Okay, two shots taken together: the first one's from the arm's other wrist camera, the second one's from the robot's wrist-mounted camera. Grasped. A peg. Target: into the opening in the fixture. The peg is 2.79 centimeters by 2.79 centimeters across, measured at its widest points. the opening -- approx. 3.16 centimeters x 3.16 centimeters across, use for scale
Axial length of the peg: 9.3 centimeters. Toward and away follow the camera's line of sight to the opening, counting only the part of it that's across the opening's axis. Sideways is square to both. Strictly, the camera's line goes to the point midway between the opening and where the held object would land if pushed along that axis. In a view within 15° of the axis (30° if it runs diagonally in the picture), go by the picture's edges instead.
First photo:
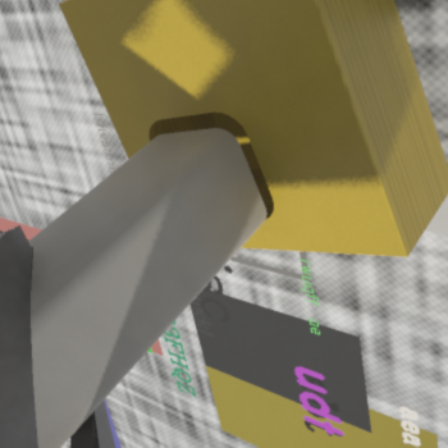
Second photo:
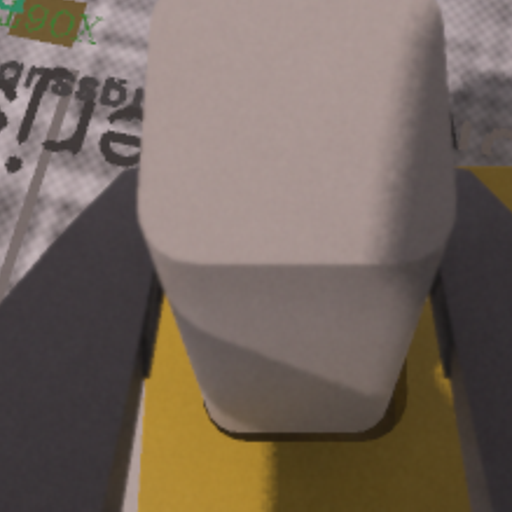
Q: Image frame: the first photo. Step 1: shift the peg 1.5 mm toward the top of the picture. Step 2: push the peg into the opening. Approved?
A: Yes. It's already straight, so go ahead.
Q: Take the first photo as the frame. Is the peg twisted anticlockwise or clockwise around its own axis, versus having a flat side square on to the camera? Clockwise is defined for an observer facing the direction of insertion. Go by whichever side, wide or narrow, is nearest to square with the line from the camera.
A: Clockwise
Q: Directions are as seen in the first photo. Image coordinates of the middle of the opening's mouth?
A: (208, 169)
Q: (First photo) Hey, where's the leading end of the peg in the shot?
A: (207, 178)
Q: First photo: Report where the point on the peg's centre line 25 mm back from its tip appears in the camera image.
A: (150, 232)
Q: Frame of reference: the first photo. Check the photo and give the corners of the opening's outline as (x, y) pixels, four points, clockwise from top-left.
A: (141, 122), (237, 108), (282, 221), (184, 220)
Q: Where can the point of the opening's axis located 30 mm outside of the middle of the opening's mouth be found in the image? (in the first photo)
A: (139, 233)
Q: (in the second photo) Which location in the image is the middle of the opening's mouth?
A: (304, 332)
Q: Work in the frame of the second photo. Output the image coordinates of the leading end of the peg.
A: (296, 334)
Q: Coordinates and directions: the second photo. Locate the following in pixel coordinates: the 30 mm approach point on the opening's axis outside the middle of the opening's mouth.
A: (305, 283)
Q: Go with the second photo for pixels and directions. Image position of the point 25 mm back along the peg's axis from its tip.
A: (296, 294)
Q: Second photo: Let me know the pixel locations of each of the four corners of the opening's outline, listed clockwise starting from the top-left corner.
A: (208, 232), (400, 232), (409, 441), (200, 441)
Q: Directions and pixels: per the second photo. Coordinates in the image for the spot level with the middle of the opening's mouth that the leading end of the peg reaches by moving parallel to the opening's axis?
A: (296, 338)
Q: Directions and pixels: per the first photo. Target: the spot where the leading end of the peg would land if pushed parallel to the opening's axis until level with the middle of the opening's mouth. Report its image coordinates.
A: (212, 173)
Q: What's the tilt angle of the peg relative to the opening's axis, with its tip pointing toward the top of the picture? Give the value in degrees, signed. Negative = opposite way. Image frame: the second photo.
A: 0
